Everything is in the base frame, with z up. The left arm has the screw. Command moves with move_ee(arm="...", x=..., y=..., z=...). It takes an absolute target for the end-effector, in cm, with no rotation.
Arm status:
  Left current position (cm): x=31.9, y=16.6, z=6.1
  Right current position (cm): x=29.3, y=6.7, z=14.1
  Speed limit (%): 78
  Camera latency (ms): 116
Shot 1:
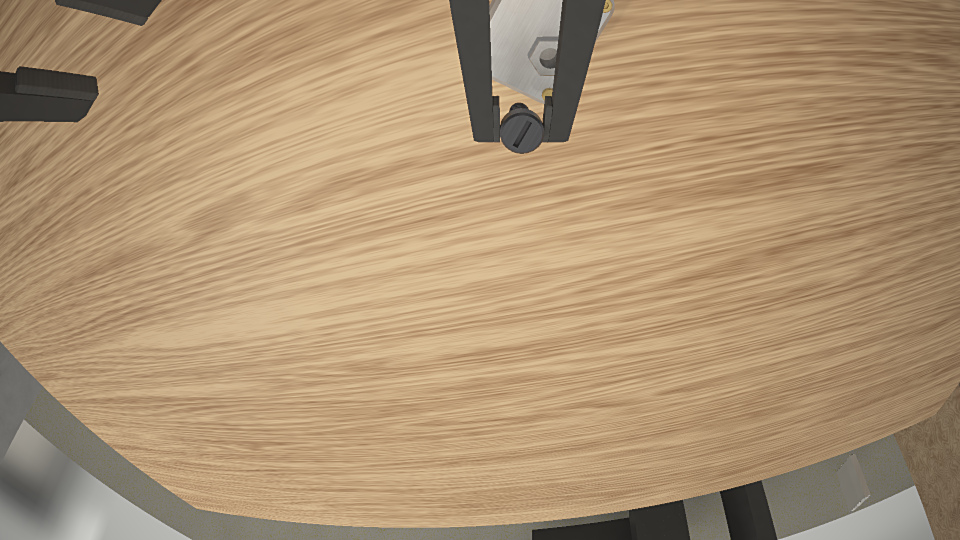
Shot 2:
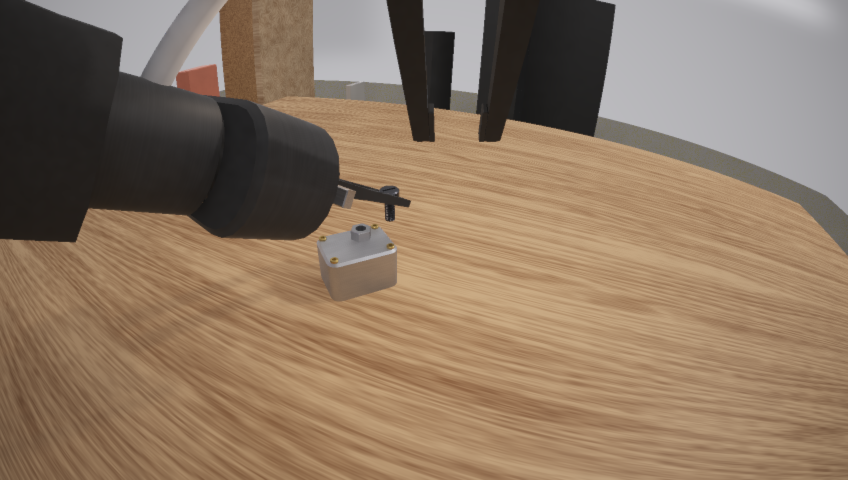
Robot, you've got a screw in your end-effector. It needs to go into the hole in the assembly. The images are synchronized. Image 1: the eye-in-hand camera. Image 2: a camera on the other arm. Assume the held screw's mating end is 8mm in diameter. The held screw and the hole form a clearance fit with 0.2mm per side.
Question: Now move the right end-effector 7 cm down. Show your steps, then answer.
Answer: Now at x=29.3, y=6.7, z=14.1
Move by x=0.0, y=0.0, z=-7.0
x: 29.3 + 0.0 = 29.3
y: 6.7 + 0.0 = 6.7
z: 14.1 - 7.0 = 7.1
=> move_ee(arm="right", x=29.3, y=6.7, z=7.1)
